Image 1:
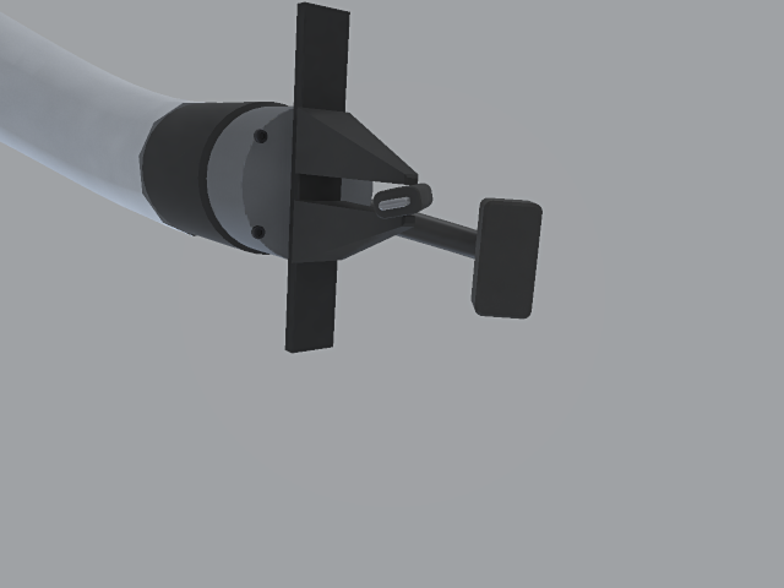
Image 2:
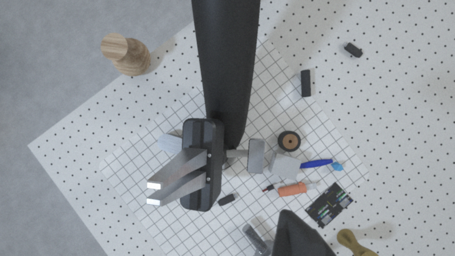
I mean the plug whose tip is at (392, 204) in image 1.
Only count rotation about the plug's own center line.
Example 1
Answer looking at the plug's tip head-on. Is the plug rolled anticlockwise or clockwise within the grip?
anticlockwise
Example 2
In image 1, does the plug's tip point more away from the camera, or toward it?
toward
